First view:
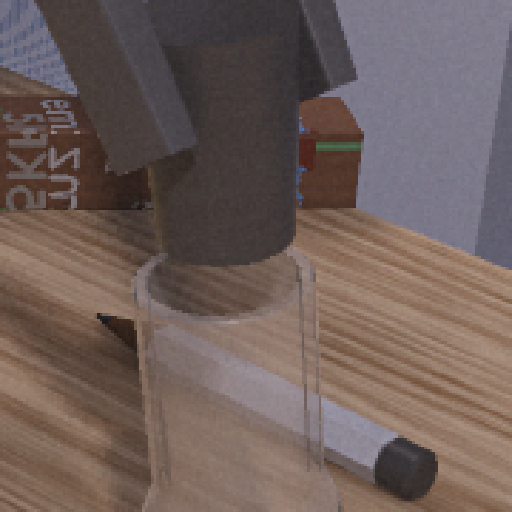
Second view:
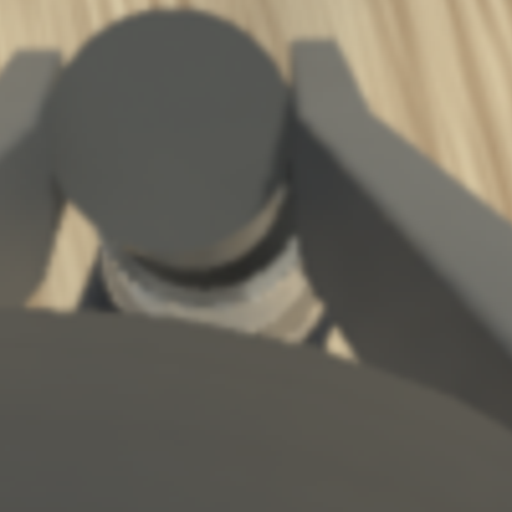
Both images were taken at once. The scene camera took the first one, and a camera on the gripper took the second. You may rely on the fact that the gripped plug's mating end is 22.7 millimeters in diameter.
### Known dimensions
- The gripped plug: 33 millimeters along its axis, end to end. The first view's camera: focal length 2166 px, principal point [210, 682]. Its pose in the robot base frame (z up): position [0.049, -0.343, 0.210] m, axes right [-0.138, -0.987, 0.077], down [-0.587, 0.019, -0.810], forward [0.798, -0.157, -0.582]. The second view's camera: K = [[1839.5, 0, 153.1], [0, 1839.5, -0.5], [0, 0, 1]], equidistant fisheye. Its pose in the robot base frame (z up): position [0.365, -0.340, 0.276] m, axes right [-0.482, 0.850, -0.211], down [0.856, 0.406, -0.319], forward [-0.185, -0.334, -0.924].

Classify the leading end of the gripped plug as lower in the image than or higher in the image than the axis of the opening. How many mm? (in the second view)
0 mm

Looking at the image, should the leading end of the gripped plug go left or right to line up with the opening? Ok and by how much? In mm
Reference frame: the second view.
1 mm right

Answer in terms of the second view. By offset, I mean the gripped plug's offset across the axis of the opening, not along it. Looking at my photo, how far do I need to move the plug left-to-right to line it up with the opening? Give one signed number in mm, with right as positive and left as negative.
+1 mm

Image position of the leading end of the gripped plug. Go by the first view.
[227, 236]

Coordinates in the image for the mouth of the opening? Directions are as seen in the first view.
[223, 277]

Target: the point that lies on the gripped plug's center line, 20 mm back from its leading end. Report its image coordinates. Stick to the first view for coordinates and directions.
[218, 106]

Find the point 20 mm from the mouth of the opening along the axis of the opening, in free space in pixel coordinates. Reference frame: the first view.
[213, 152]

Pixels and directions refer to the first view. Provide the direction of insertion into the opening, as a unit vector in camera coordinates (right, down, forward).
[0.07, 0.78, 0.62]

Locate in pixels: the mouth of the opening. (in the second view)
[206, 192]

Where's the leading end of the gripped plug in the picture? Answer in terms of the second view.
[193, 181]

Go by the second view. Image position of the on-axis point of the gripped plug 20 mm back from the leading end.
[180, 151]

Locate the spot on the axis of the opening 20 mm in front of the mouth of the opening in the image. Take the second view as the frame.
[199, 160]

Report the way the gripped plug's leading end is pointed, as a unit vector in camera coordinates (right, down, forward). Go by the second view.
[0.09, 0.25, 0.96]

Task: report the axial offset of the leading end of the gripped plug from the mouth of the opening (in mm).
6

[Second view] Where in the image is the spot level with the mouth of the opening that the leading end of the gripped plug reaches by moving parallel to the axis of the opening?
[195, 190]

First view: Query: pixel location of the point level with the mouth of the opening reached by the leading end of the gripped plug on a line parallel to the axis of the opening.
[230, 275]
